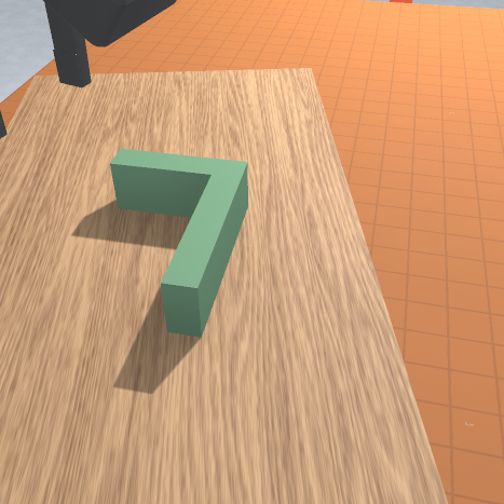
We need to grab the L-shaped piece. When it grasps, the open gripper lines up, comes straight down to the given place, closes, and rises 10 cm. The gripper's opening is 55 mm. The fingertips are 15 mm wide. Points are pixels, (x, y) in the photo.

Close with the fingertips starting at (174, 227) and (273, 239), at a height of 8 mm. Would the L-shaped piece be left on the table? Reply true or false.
false
